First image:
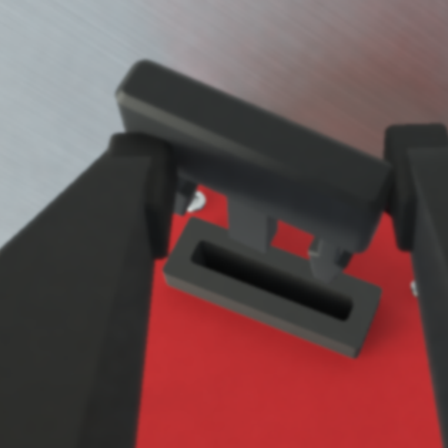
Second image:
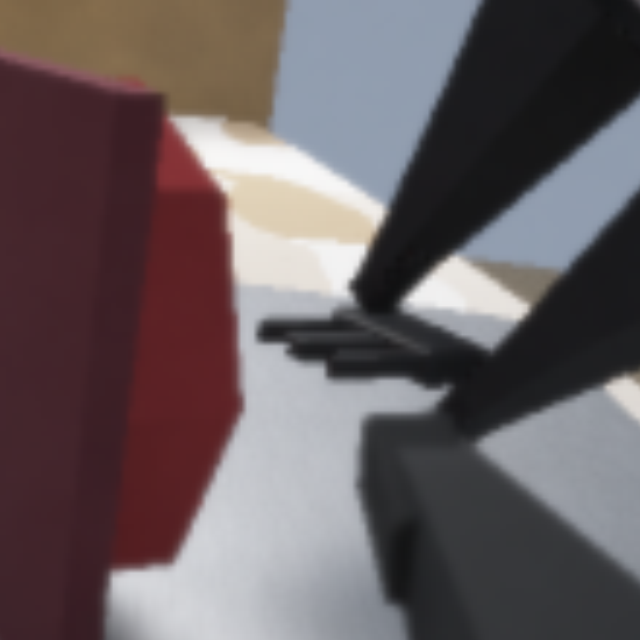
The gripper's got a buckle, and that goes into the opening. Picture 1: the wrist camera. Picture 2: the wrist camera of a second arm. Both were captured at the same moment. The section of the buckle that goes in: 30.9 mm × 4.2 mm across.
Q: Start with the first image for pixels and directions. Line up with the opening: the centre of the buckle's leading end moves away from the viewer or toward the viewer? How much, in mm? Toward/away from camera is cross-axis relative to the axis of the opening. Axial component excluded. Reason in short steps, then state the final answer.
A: The first image: leading end at (253, 235), opening at (271, 279)
The second image: leading end at (294, 348), opening at (139, 384)
Let g be the gap along the axis, d the offset away from the first image's camera, and s the offset to the right in the first image
s ≈ -2.4 mm
In the first image it looks 6.9 mm out along the axis: 0.38 g + 0.93 d + 0.02 s = 6.9
In the second image it looks 28.0 mm out along the axis: 0.89 g - 0.34 d + 0.31 s = 28.0
Solving: g = 30.4 mm, d = -5.0 mm
Final answer: 5.0 mm away

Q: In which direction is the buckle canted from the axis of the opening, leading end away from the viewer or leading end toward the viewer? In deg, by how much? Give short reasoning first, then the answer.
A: If it were straight, the buckle would be seen about 25° from end-on
It's seen about 22° from end-on
Its rear end leans 25 - 22 = 3° toward the viewer, so its leading end points away from the viewer
Final answer: 3° away

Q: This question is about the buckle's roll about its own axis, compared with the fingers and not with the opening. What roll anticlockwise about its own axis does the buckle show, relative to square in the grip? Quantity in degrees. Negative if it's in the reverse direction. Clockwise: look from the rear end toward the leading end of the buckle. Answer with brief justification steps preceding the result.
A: Across its leading end, its midline runs from (172, 198) to (336, 273)
Square in the fingers, that would run from (161, 236) to (344, 234)
So it's rolled about 27° clockwise
Final answer: -27

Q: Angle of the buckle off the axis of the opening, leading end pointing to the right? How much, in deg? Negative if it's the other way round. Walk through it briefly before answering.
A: Leading end at (253, 235)
30 mm back along its center line: (253, 140)
If it were straight, that would be at (242, 130)
The difference has a component of 10.2 px to the right
At about 8.3 px/mm, that's 10.2 / 8.3 = 1.2 mm
Its rear end leans asin(1.2 / 30) = 2° that way, so its leading end points to the left
Final answer: -2

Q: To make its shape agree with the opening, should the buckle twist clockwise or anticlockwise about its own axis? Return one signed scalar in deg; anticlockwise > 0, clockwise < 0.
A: 3

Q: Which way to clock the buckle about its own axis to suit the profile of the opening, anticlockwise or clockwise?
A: anticlockwise

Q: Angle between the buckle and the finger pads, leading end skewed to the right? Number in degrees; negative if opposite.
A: -3

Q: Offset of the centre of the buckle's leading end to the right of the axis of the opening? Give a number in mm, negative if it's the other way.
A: -2.4
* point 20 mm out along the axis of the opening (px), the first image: (268, 234)
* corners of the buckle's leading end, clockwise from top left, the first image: (178, 187), (342, 261), (331, 285), (165, 209)
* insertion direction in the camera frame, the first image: [-0.01, 0.47, 0.88]
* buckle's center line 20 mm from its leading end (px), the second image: (385, 345)
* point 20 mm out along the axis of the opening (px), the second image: (240, 379)
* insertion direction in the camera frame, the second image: [-0.87, 0.10, -0.48]
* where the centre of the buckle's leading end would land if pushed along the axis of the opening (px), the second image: (143, 353)
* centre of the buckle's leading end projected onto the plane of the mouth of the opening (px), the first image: (260, 305)

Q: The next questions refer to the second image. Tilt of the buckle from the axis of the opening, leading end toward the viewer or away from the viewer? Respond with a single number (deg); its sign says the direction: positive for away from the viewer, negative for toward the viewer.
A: 4

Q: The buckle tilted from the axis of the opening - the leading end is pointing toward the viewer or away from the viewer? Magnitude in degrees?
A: 4° away

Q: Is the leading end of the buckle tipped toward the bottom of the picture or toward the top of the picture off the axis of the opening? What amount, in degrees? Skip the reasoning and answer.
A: 0°
